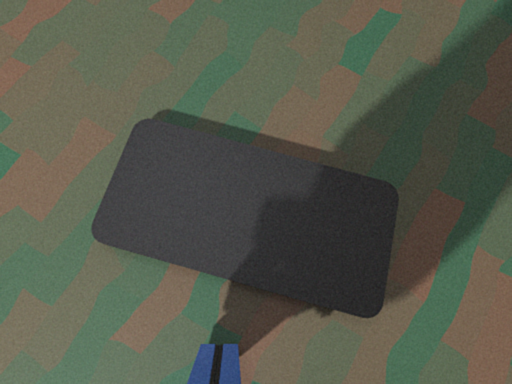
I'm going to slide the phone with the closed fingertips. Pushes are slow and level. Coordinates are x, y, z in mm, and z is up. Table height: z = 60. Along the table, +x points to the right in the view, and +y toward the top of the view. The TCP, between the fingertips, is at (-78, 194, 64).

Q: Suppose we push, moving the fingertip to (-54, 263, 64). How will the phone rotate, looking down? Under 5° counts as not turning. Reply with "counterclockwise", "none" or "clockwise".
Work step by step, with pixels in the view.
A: The push goes from (219, 353) to (272, 206).
In the view, it goes mostly up.
The center of mass is at (249, 212).
The push's line passes right of the center of mass.
Pushing up, right of the center of mass, turns it counterclockwise.
Answer: counterclockwise
